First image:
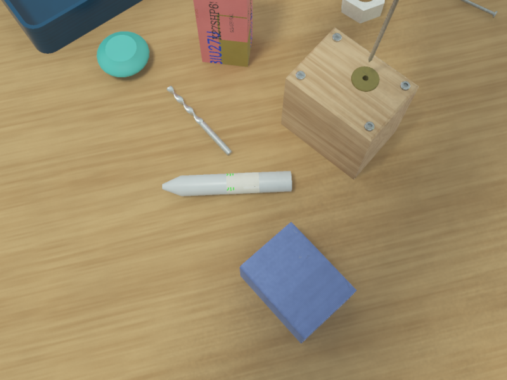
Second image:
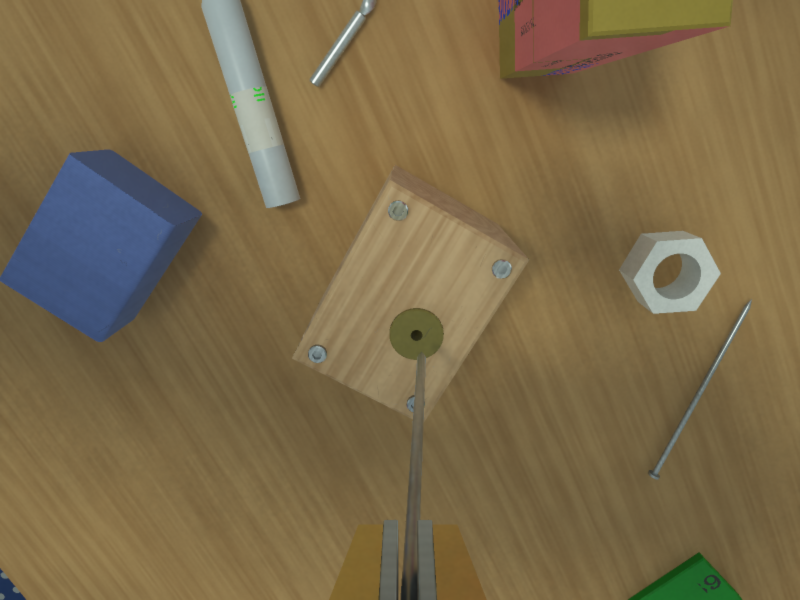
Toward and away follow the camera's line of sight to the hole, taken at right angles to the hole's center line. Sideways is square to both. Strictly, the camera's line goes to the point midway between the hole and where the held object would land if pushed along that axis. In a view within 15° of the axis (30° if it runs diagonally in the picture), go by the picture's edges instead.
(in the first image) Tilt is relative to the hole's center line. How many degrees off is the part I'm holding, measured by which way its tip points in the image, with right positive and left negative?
-3°
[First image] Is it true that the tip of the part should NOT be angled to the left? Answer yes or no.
yes
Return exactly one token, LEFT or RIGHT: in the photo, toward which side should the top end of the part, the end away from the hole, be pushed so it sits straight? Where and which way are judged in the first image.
LEFT
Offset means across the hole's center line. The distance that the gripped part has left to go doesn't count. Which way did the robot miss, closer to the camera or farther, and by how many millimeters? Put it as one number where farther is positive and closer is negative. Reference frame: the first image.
+0.9 mm
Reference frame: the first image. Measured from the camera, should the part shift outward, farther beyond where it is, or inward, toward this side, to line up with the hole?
Inward
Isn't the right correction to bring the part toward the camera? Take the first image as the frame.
Yes
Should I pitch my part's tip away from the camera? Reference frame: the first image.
No.
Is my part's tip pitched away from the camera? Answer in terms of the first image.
Yes.
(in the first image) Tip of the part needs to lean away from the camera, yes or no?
No
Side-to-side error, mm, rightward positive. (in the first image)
-1.0 mm
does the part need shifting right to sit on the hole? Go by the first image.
yes
